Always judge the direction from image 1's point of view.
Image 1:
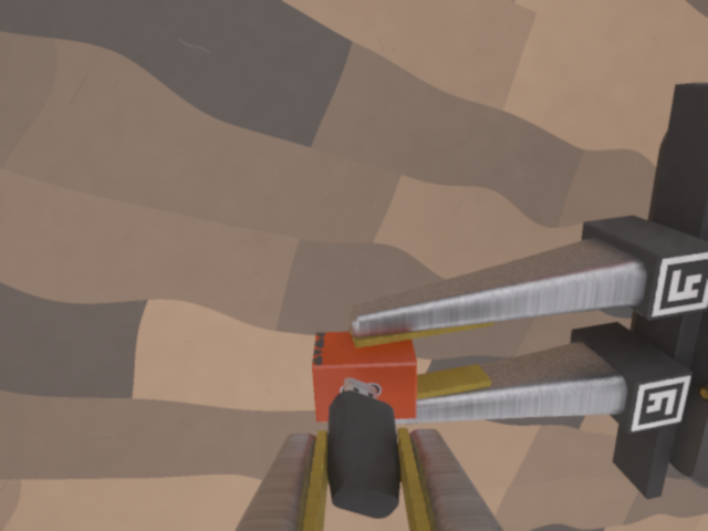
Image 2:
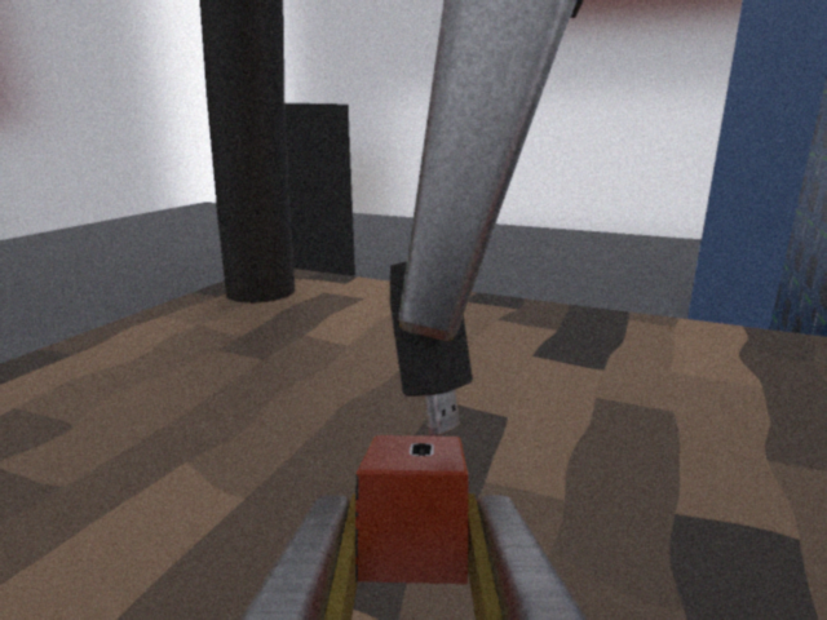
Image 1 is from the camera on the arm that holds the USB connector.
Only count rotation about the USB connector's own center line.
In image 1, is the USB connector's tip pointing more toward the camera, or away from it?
away
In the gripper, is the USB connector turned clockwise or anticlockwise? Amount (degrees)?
clockwise, 29 degrees
